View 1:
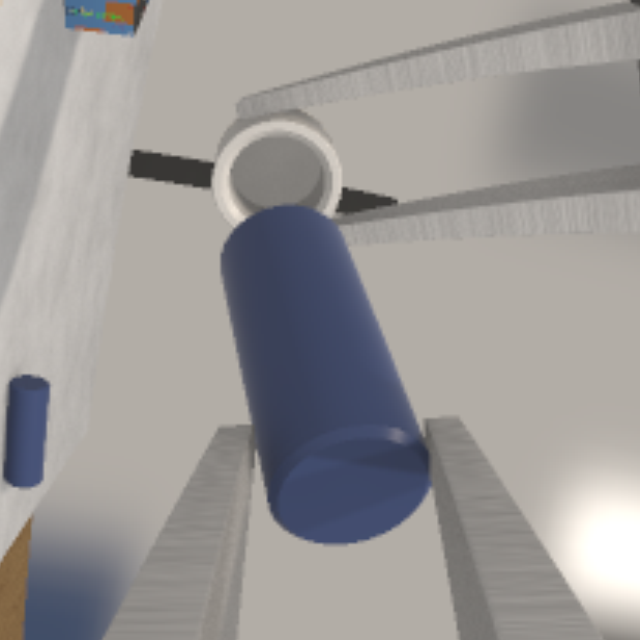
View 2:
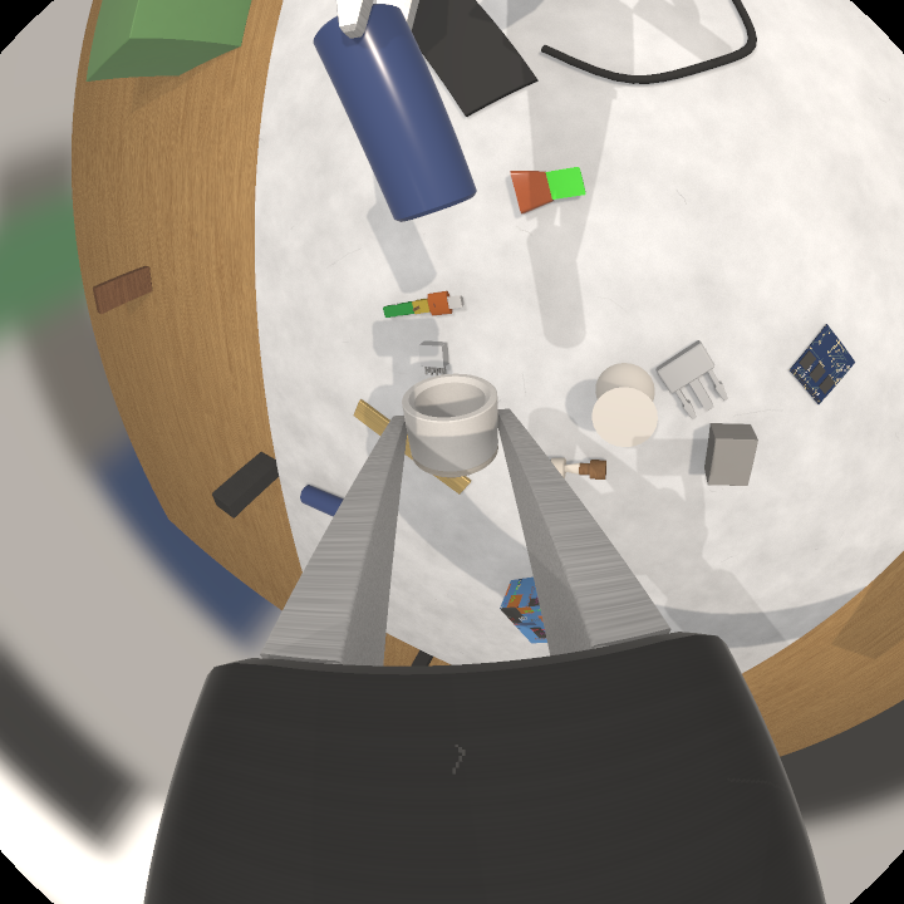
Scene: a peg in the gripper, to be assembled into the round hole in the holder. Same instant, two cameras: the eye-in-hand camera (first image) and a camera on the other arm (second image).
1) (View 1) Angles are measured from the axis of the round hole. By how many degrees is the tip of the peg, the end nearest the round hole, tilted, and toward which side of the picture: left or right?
7° to the left
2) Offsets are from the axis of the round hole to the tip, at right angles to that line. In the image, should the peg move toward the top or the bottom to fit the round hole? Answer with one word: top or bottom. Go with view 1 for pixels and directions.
bottom
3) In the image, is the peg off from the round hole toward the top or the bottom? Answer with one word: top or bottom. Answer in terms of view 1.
top
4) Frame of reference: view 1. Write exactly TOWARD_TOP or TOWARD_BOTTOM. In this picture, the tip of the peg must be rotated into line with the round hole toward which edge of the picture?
TOWARD_BOTTOM
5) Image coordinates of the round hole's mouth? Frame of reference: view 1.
[277, 183]
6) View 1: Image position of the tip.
[282, 257]
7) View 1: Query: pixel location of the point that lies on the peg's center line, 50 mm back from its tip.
[327, 405]
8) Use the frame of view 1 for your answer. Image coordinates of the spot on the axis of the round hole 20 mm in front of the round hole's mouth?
[278, 202]
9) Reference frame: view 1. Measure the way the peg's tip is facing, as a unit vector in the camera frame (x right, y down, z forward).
[-0.20, -0.75, 0.62]
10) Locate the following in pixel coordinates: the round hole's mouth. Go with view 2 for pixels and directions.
[449, 394]
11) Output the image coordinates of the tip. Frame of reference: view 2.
[436, 207]
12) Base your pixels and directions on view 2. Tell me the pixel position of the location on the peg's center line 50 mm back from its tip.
[380, 75]
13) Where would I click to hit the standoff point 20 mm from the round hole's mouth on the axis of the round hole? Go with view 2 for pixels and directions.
[444, 348]
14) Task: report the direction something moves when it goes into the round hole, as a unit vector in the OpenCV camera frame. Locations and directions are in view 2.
[0.08, 0.78, 0.62]
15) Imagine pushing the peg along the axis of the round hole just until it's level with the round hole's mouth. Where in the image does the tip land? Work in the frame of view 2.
[454, 395]
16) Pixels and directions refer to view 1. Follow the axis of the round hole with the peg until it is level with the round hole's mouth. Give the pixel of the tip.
[276, 177]
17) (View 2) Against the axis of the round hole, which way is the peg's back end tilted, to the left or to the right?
left
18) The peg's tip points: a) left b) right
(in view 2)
b
